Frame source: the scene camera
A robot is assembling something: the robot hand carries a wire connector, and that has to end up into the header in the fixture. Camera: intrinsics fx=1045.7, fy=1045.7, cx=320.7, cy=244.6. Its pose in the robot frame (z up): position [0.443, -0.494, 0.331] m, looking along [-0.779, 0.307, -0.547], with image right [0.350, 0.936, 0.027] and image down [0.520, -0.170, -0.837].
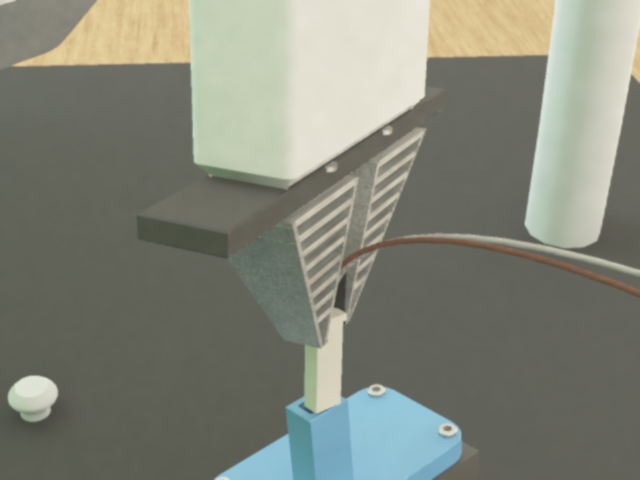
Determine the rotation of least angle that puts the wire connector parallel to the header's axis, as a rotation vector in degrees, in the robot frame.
[6, 2, 1]

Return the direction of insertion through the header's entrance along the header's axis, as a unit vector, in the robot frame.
[0.13, 0.05, -0.99]

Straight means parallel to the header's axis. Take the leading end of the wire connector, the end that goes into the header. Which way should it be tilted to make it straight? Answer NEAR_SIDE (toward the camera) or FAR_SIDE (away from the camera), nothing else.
FAR_SIDE

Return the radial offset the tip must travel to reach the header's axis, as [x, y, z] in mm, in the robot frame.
[-2.5, -0.8, -0.4]

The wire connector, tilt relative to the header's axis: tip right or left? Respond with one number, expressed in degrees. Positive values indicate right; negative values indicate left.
-5

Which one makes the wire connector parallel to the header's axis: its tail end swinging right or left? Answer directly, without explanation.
left

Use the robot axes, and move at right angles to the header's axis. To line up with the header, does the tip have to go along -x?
yes

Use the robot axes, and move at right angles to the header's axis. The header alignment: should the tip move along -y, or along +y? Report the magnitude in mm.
-y, 0.8 mm

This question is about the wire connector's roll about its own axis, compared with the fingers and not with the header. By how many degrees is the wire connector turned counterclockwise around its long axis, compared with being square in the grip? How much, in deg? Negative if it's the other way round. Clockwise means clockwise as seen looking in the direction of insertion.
-24

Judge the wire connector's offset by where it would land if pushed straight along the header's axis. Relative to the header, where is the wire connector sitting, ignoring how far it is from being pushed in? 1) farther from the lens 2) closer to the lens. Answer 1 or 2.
2

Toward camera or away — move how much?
2.1 mm away from the camera.

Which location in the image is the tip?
(322, 404)

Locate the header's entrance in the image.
(316, 402)

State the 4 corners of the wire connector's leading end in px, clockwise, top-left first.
(303, 406), (328, 395), (341, 403), (316, 414)

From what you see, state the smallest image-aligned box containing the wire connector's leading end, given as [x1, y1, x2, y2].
[303, 395, 341, 414]

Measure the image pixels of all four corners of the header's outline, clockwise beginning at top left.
(296, 405), (322, 391), (336, 399), (311, 414)

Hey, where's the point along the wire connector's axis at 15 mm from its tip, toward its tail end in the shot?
(323, 356)

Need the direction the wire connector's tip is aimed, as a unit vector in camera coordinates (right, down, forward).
[-0.02, 0.92, 0.38]

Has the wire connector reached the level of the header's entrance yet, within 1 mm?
yes

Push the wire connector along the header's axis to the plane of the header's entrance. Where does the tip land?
(322, 406)

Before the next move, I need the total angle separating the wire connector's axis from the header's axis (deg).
7°
